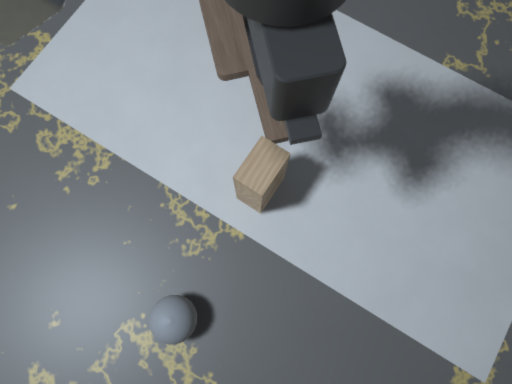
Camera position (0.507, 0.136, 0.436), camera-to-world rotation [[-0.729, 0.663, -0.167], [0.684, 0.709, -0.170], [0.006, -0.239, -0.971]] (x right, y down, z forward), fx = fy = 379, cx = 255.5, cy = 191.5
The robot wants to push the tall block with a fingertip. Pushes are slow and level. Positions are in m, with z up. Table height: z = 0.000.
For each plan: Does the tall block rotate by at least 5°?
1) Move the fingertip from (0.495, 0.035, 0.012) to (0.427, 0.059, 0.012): No.
